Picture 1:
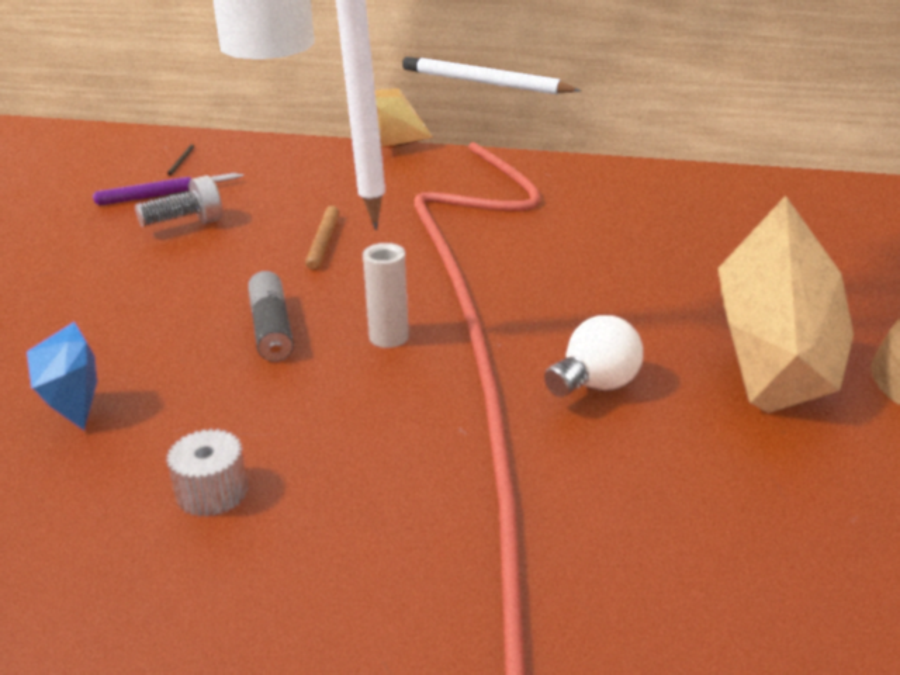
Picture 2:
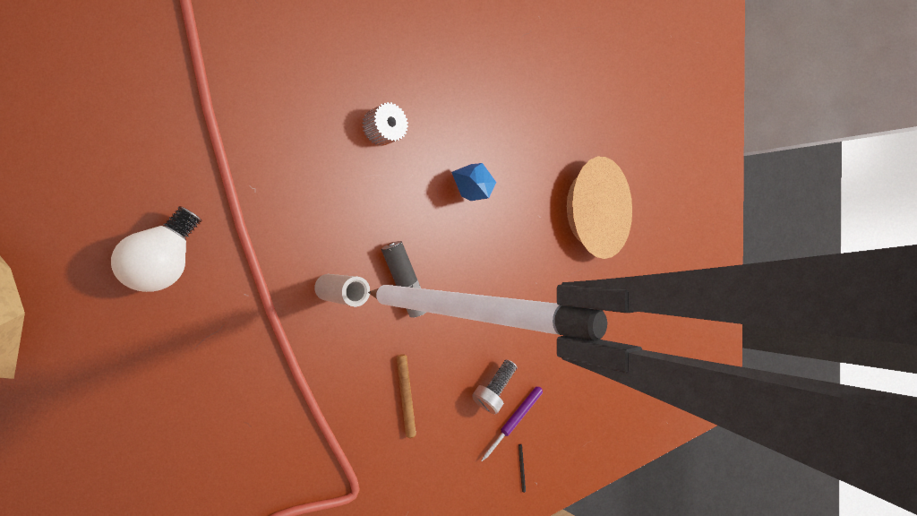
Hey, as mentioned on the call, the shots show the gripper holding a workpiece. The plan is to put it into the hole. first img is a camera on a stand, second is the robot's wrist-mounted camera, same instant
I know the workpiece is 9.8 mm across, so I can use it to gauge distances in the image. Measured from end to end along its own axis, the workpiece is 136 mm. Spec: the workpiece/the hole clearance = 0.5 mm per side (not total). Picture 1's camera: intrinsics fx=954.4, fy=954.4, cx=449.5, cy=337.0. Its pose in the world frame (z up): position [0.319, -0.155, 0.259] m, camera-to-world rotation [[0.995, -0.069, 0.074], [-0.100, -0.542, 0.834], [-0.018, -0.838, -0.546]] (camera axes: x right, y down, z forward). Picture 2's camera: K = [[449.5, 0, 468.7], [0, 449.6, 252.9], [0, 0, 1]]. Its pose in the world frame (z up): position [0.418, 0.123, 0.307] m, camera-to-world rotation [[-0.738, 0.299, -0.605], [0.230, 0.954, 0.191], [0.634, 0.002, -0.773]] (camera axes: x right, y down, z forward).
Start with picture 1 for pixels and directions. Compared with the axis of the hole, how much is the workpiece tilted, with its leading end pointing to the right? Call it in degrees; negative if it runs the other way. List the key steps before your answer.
Leading end at (376, 230)
50 mm back along its center line: (362, 103)
If it were straight, that would be at (367, 103)
The difference has a component of 5.4 px to the left
At about 2.82 px/mm, that's 5.4 / 2.82 = 1.9 mm
Its tail end leans asin(1.9 / 50) = 2° that way, so its leading end points to the right
Answer: 2
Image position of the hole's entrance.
(384, 253)
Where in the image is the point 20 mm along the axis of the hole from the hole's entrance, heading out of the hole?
(381, 206)
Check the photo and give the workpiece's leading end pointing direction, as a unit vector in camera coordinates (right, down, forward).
[0.06, 0.84, 0.54]
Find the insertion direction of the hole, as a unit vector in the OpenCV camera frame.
[0.02, 0.84, 0.55]
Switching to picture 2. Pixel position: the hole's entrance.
(356, 291)
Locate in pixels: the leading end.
(369, 292)
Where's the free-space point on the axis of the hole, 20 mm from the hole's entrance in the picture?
(373, 294)
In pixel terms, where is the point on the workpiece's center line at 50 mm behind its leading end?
(426, 300)
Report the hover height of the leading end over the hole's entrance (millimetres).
9.7 mm
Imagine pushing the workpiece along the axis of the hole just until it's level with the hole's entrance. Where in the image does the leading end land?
(360, 291)
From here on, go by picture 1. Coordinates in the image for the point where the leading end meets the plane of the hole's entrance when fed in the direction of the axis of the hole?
(377, 252)
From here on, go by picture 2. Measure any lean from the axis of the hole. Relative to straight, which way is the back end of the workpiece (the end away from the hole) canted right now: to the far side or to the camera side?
Far side
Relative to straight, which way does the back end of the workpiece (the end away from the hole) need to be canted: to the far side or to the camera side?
Camera side
